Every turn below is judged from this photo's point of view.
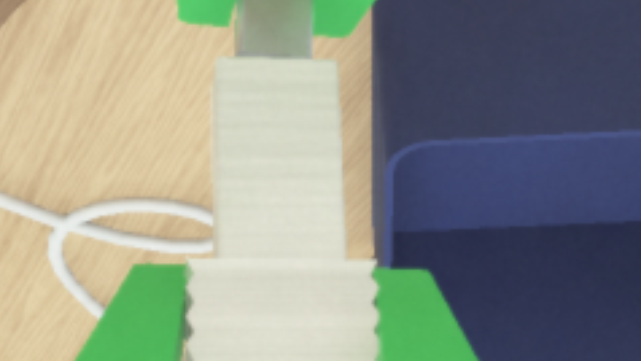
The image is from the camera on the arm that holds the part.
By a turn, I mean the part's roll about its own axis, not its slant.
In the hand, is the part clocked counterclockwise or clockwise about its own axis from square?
Clockwise
